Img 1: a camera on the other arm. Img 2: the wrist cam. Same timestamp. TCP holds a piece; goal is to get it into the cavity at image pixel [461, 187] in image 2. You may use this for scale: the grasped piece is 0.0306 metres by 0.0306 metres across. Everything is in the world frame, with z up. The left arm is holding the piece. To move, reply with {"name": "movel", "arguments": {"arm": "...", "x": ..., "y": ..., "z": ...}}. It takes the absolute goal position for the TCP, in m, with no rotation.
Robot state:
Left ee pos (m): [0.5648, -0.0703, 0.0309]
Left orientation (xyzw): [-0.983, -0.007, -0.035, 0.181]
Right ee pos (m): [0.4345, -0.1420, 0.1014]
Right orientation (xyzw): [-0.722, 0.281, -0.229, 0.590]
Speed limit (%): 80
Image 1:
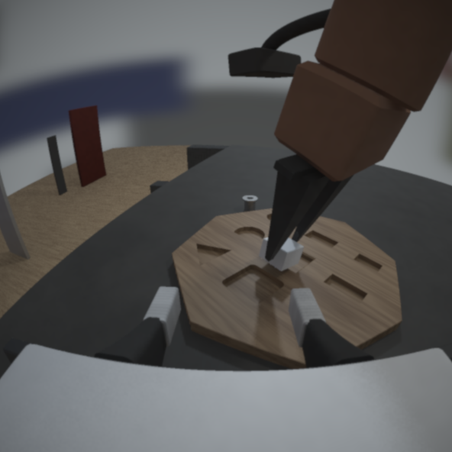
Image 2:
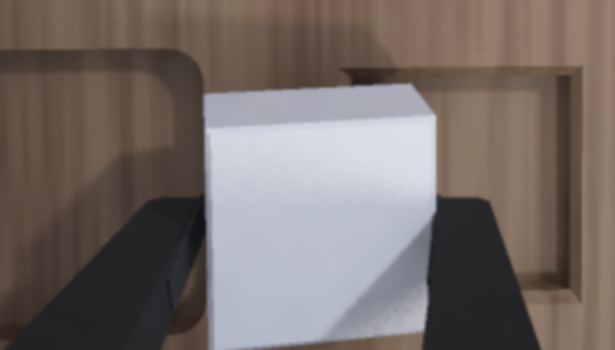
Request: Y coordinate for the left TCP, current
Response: -0.0703
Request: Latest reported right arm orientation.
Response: [-0.722, 0.281, -0.229, 0.590]
